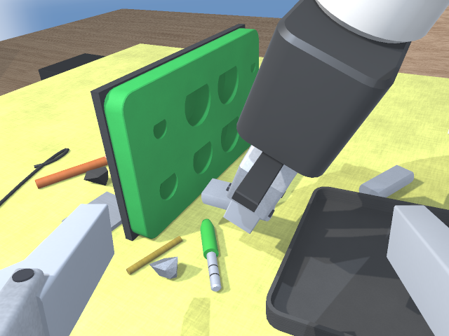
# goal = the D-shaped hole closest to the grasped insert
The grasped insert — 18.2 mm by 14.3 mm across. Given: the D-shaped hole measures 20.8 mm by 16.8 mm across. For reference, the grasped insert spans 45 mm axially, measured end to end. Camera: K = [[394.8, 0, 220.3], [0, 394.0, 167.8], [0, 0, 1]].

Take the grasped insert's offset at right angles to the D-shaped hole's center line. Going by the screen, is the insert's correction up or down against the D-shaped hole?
The correction is down on the screen.

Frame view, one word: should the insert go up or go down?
down

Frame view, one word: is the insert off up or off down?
up

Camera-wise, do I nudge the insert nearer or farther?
farther

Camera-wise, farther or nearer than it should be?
Nearer

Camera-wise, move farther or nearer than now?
Farther

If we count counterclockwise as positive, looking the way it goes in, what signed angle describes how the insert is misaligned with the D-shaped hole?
10°

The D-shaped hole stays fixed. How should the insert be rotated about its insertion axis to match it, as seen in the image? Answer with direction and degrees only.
clockwise 10 degrees

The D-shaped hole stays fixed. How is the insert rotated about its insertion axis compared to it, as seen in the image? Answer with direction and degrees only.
counterclockwise 10 degrees
